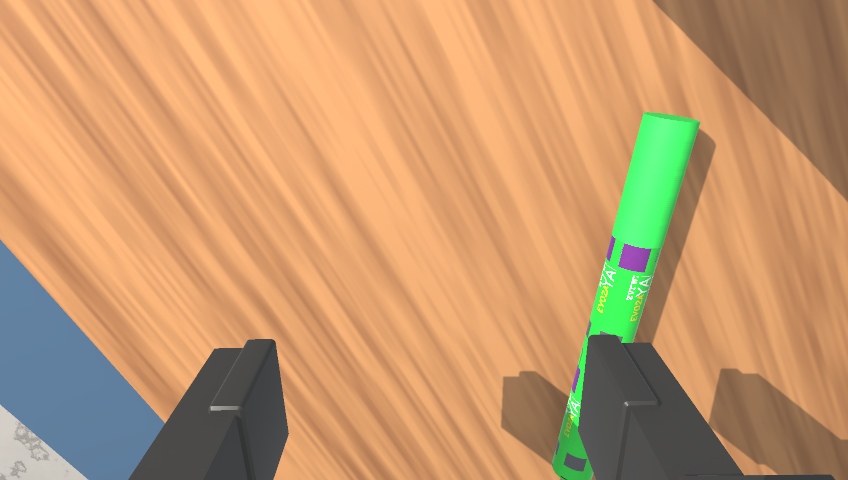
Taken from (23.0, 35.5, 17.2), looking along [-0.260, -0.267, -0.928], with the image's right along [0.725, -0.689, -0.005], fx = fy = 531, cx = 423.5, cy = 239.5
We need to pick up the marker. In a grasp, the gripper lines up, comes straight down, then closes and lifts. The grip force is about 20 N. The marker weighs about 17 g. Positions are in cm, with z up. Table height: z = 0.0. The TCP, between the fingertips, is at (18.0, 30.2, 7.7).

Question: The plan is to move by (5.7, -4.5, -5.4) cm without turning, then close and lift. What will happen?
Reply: The fingers miss it, and close on air.

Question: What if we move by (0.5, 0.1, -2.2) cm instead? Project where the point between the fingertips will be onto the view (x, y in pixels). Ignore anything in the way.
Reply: (441, 318)
